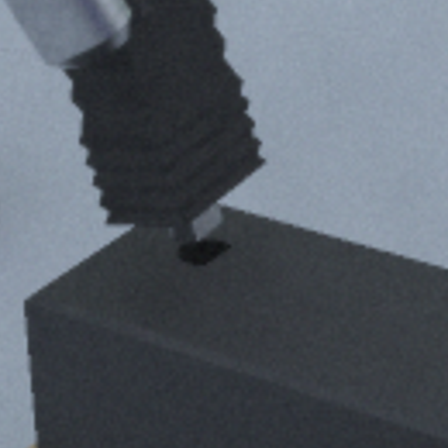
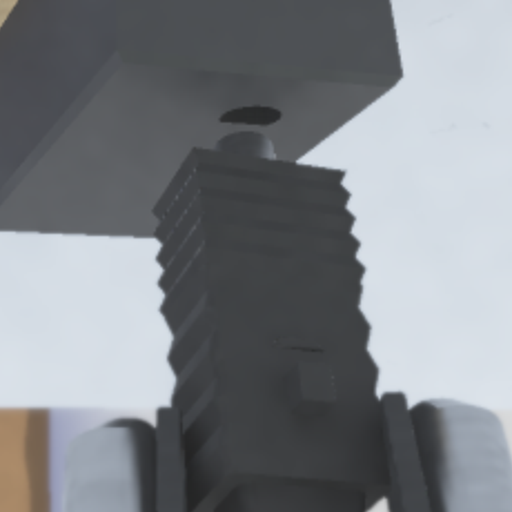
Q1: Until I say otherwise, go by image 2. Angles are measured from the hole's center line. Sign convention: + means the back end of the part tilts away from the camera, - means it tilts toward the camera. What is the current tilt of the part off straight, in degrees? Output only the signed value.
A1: -14
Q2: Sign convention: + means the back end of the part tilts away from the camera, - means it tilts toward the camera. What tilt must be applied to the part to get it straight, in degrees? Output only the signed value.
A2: +14
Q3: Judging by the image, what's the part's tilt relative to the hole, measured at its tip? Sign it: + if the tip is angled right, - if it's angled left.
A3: -2°
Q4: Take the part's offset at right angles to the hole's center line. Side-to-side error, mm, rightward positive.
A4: -1.1 mm
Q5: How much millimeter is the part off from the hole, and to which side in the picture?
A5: 1.1 mm to the left
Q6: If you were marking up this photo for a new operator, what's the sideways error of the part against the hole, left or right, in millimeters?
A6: Left, 1.1 mm
